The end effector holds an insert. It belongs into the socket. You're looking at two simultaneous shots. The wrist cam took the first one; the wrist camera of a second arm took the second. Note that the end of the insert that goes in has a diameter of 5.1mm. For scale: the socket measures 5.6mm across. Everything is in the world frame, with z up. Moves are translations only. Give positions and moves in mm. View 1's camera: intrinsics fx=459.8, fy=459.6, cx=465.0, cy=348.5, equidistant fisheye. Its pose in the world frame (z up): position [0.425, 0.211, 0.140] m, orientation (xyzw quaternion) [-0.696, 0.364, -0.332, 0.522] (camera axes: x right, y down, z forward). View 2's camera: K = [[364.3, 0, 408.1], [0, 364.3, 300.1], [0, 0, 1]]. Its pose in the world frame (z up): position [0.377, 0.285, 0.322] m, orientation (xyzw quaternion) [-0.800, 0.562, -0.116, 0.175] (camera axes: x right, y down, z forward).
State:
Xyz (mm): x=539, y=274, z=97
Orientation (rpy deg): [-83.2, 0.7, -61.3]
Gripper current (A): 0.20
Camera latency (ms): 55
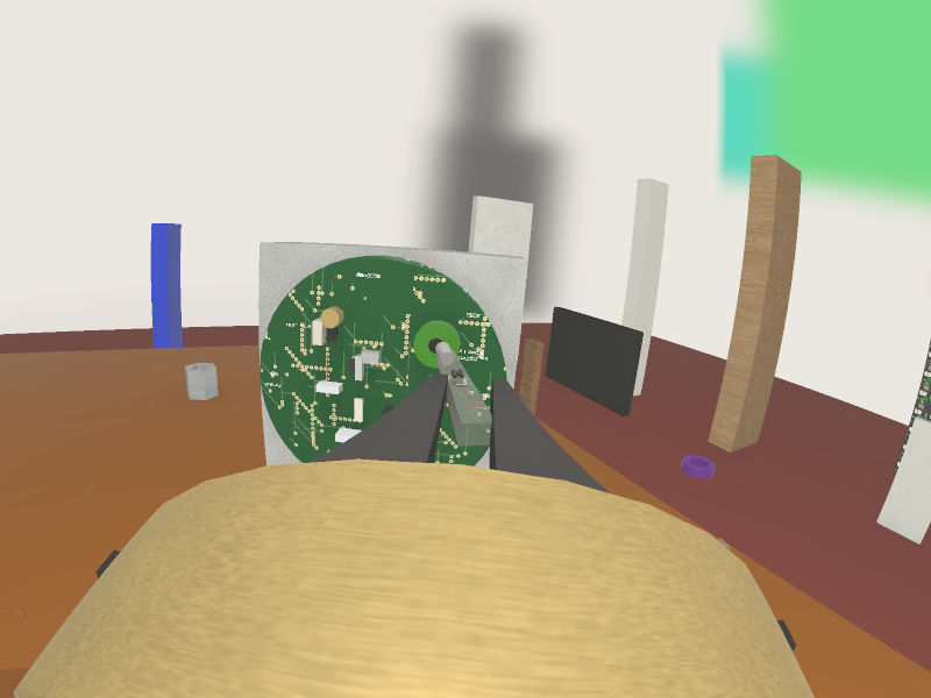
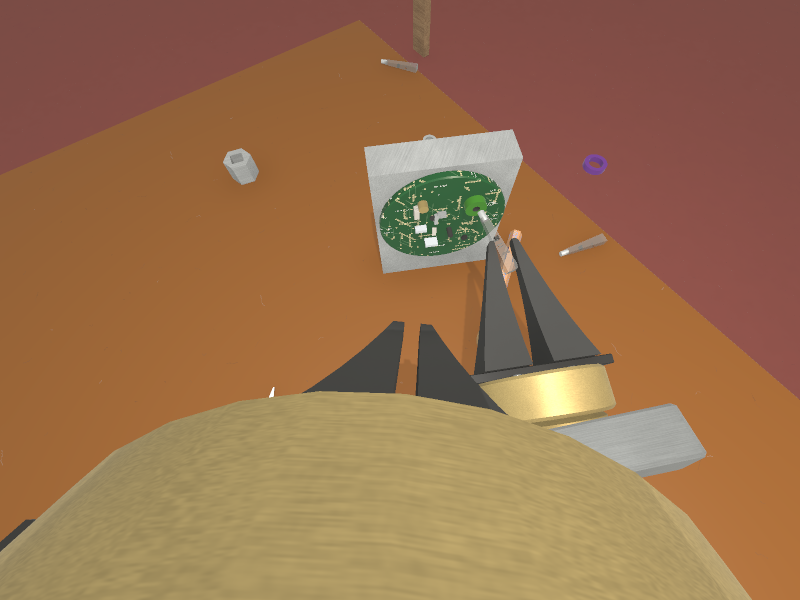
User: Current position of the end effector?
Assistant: x=539, y=274, z=97
